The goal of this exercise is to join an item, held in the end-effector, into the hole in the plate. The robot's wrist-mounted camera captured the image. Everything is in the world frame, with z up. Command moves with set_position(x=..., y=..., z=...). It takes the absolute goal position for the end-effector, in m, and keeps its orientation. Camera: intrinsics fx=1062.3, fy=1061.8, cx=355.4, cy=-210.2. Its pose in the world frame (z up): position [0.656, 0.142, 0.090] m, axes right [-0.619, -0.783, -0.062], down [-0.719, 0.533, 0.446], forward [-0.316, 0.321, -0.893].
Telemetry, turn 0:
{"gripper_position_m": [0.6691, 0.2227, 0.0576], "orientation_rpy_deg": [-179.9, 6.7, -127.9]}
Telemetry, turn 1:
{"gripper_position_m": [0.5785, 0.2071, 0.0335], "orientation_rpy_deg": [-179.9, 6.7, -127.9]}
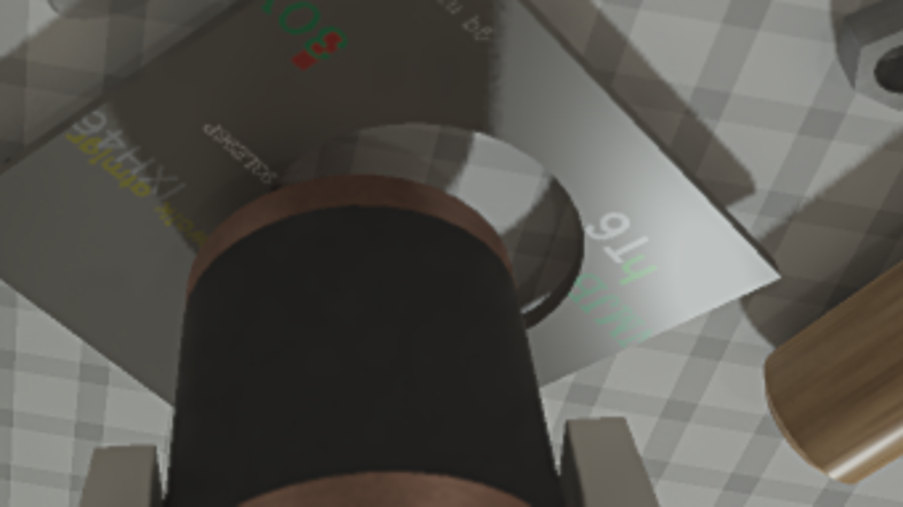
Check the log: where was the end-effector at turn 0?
[0.6691, 0.2227, 0.0576]

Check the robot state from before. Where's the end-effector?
[0.5785, 0.2071, 0.0335]

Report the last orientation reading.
[-179.9, 6.7, -127.9]

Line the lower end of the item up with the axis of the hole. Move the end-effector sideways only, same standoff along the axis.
set_position(x=0.5751, y=0.2002, z=0.0335)
